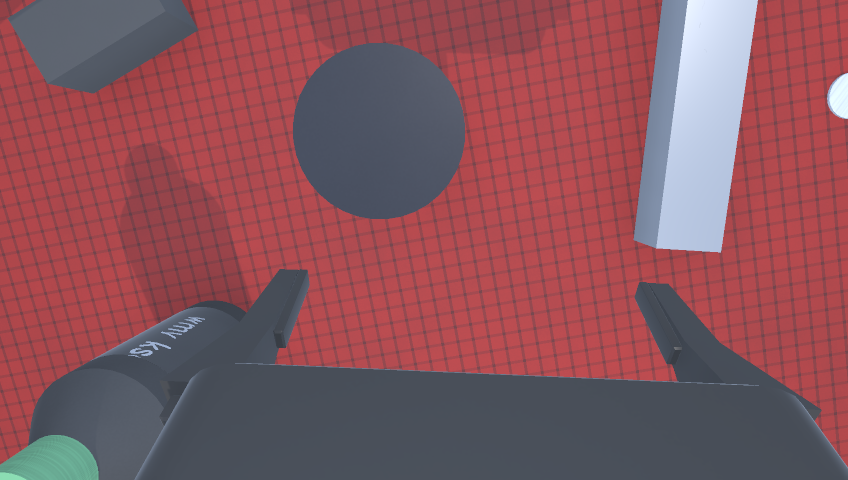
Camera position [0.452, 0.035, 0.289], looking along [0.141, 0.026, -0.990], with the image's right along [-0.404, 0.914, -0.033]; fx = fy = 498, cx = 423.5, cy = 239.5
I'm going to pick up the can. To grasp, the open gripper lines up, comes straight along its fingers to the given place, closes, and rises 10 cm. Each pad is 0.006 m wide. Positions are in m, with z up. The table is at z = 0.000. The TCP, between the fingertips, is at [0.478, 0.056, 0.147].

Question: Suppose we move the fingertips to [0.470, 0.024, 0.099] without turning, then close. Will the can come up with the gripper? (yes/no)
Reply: no

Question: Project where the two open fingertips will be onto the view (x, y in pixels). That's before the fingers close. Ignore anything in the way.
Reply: [272, 199] and [520, 207]
